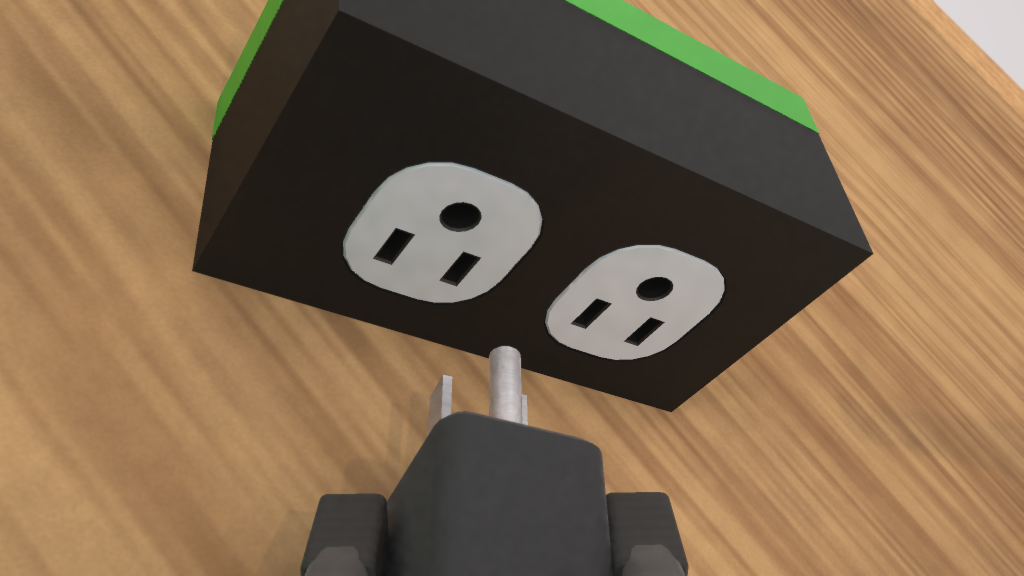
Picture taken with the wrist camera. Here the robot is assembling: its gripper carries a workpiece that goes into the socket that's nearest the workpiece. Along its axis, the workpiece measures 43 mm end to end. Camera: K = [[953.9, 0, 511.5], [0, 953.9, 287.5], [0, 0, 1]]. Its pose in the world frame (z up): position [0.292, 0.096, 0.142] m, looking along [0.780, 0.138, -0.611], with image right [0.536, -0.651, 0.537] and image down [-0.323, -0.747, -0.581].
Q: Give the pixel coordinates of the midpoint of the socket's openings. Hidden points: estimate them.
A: (442, 239)
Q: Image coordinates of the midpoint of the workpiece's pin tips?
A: (490, 375)
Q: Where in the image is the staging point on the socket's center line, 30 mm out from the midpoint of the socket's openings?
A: (452, 390)
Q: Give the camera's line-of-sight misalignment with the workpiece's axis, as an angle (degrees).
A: 52 degrees
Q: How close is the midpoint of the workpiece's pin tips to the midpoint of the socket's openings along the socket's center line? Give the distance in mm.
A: 22.7 mm
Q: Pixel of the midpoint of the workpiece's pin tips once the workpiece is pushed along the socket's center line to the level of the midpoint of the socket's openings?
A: (479, 267)
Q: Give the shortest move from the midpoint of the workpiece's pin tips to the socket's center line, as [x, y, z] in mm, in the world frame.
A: [-6.5, 6.3, 3.2]
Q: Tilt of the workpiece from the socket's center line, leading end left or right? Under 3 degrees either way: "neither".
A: right
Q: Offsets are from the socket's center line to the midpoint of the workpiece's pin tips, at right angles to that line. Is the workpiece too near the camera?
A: No
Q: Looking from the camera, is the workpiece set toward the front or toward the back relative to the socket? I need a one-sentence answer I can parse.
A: It is set toward the back.
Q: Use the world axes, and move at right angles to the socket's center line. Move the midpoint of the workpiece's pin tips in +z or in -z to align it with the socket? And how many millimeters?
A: +z, 3.2 mm
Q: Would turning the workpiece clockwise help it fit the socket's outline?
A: Yes.
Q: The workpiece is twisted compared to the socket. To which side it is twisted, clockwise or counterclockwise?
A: Counterclockwise
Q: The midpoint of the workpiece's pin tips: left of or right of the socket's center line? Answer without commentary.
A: right
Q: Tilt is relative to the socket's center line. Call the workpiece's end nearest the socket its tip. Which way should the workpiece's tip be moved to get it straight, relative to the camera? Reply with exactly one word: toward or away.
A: toward
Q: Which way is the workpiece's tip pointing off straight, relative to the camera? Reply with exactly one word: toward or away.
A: away
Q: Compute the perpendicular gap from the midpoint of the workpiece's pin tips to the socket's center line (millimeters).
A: 9.6 mm
